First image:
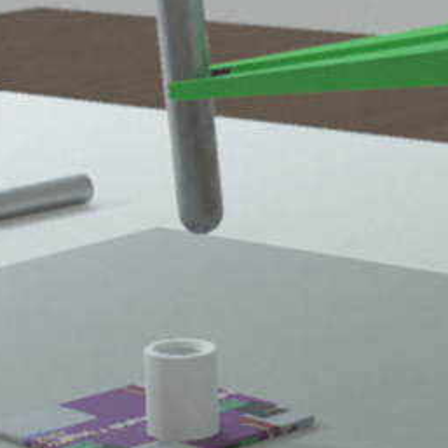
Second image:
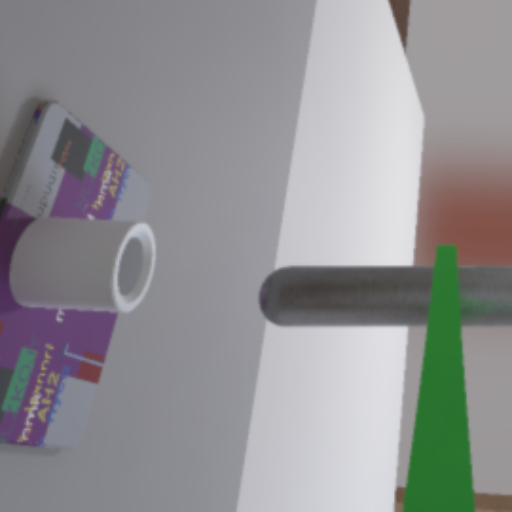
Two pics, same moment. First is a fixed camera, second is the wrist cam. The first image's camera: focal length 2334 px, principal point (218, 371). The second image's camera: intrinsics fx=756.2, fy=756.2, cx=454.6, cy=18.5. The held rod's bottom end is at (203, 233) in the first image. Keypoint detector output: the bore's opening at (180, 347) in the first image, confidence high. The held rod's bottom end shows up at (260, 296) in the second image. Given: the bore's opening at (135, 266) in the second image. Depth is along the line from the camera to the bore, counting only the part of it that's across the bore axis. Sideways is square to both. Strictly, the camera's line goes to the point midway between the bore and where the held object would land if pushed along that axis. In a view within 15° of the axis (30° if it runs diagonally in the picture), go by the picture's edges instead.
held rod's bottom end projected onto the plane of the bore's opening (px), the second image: (121, 288)
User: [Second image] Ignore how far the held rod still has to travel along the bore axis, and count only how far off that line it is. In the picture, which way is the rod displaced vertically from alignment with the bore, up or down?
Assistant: Down
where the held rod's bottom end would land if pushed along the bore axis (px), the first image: (205, 346)
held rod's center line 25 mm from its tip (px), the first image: (194, 148)
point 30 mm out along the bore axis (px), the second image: (255, 272)
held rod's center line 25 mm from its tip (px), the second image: (367, 296)
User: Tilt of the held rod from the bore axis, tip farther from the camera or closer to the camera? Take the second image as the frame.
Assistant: closer
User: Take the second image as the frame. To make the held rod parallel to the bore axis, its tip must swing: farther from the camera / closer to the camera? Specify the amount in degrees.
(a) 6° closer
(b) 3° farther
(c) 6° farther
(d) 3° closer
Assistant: b
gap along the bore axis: 33.7 mm
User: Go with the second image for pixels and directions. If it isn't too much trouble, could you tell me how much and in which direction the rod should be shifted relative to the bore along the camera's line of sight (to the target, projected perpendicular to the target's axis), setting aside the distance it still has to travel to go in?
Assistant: 5.4 mm away from the camera
